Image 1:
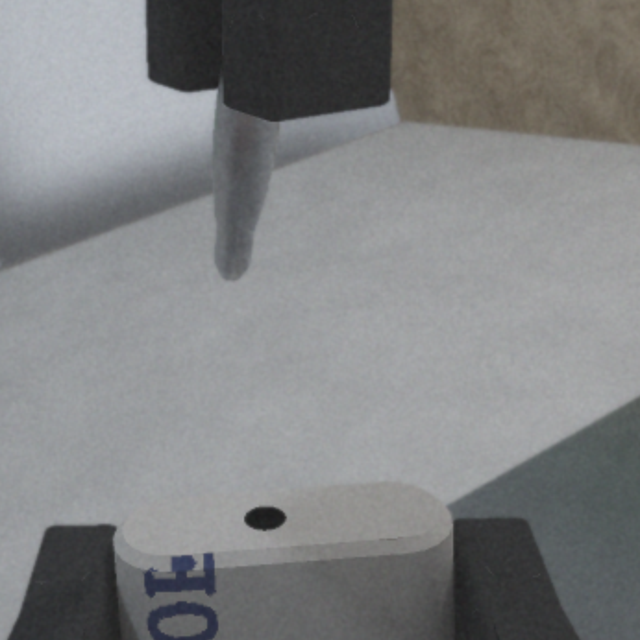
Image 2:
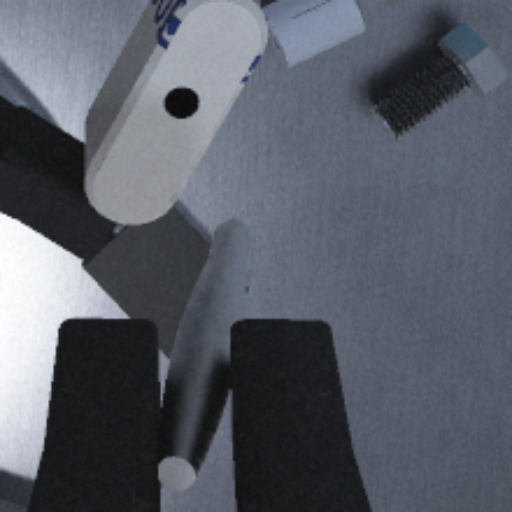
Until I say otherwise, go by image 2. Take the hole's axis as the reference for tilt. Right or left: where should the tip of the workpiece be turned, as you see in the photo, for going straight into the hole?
left

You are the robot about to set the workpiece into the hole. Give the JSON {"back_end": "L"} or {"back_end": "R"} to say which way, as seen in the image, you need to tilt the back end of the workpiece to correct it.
{"back_end": "R"}

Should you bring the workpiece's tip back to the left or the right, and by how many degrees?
The left, 16°

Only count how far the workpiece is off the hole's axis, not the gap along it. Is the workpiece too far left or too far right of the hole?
right
